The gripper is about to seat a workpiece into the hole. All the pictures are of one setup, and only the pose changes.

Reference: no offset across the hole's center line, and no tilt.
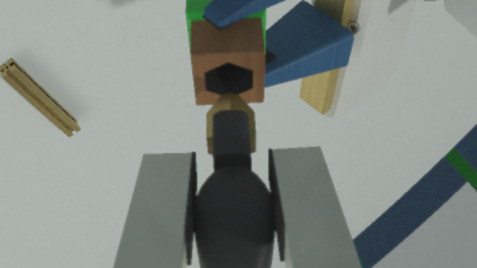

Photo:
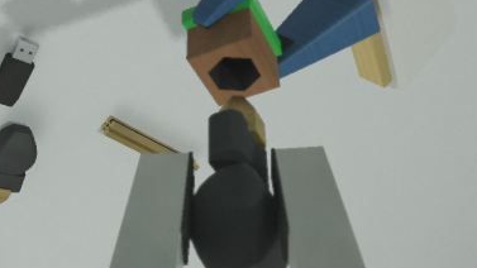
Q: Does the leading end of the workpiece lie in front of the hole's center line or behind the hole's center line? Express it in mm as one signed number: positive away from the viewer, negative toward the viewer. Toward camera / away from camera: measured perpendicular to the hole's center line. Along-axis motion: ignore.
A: 0
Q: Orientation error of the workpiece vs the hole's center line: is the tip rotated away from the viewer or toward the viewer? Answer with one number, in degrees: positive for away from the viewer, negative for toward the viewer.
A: 0
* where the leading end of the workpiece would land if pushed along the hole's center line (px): (235, 74)
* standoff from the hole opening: 11 mm

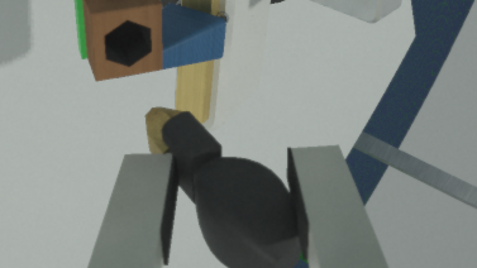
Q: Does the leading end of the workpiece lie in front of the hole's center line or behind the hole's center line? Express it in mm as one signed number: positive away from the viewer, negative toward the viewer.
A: 14
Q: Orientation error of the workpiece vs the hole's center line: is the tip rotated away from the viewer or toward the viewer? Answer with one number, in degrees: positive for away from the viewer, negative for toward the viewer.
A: -11
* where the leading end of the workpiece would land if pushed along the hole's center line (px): (137, 82)
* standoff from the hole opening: 17 mm

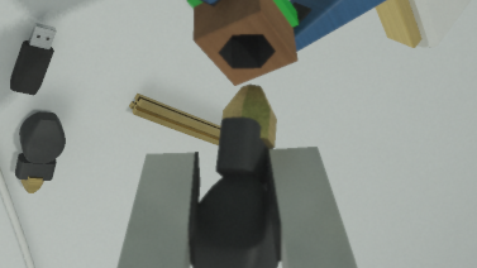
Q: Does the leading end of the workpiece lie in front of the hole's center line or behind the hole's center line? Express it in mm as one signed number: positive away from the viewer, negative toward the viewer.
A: 5
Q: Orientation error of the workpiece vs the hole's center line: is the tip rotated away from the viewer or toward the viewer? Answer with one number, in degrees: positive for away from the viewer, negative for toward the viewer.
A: -16
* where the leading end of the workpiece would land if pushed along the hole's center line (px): (250, 64)
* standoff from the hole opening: 9 mm

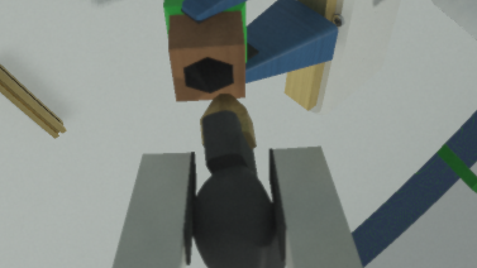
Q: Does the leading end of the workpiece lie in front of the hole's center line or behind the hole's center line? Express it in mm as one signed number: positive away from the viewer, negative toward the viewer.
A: 4
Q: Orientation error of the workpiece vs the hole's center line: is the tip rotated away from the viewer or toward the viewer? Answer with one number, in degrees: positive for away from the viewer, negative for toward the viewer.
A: 0
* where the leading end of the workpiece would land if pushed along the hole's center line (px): (222, 85)
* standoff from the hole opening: 5 mm

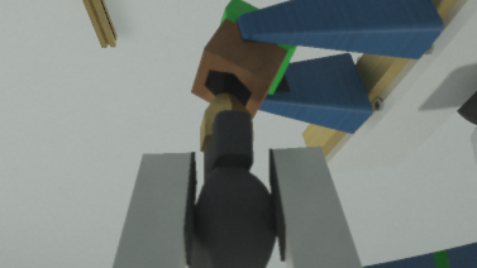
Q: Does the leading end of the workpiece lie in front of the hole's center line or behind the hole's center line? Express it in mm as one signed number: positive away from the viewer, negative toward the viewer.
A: -2
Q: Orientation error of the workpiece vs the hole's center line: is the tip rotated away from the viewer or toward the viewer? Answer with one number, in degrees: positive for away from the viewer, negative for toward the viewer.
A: 10
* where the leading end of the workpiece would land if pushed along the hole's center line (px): (232, 87)
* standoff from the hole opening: 5 mm

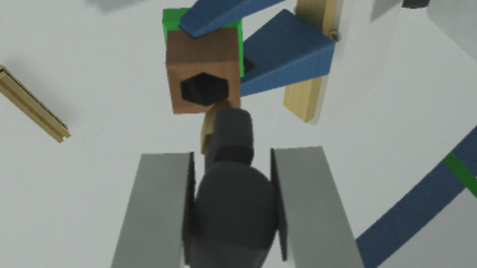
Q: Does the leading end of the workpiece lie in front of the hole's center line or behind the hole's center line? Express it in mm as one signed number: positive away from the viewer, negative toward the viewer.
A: 1
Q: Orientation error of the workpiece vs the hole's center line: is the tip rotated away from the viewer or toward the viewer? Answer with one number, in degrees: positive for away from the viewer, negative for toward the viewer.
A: 9
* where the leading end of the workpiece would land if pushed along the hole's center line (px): (224, 91)
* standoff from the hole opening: 6 mm

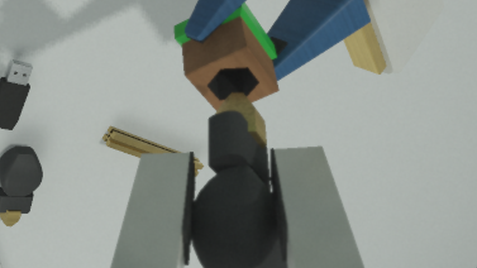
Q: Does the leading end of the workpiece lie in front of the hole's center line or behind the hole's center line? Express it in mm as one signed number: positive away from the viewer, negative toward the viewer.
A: -5
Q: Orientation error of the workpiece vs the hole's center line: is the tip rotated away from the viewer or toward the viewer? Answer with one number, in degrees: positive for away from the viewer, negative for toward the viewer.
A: -2
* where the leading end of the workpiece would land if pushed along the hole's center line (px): (232, 72)
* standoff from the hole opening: 11 mm
